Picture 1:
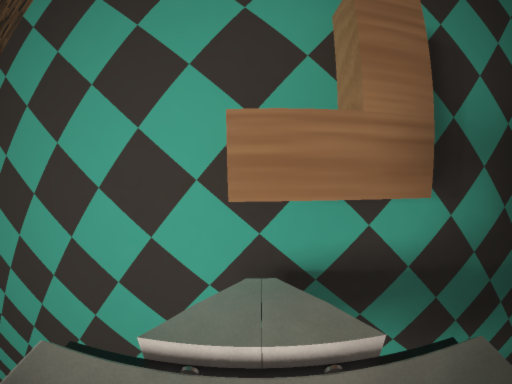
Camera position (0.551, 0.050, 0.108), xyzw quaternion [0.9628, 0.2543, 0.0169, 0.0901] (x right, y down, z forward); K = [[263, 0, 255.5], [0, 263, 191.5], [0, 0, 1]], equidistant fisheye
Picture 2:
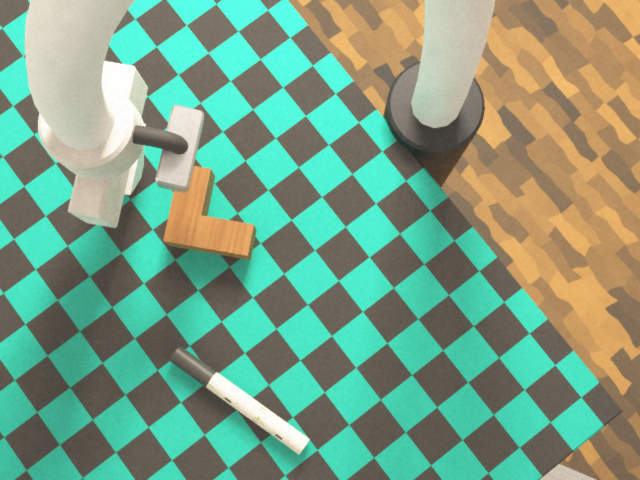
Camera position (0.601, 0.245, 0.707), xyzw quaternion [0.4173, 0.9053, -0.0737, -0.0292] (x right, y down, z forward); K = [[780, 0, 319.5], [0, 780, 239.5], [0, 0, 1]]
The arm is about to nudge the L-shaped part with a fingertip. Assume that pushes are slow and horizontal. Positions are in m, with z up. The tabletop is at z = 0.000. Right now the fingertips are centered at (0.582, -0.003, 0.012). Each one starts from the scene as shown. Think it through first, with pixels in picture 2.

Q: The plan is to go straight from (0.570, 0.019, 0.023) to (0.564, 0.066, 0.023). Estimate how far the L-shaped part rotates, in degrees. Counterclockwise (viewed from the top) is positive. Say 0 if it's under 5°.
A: Center of mass: (204, 219)
Path: (158, 173) to (202, 200)
Looking along the push, its line passes 0.013 m left of the center of mass.
Pushing on the left turns it clockwise.
Answer: -12

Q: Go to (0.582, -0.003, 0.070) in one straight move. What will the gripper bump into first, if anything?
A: Path of the gripper's tip: (133, 170) to (116, 153)
Height above the table: 0.012 m to 0.070 m
Nothing is in the way.
Answer: Nothing
